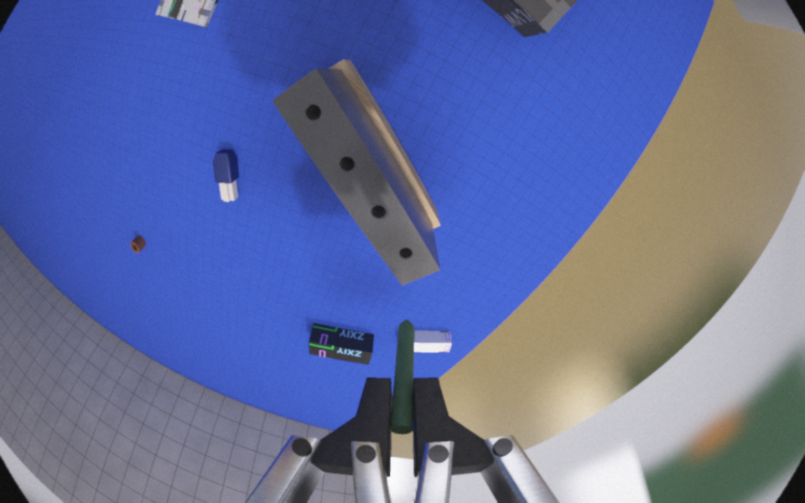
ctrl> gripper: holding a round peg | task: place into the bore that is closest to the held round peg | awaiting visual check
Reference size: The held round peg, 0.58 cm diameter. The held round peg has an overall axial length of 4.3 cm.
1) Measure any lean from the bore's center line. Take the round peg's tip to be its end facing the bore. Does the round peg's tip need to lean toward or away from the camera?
It needs to lean toward the camera.
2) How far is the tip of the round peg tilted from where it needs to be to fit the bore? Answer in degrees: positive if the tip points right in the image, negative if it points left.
+2.4°
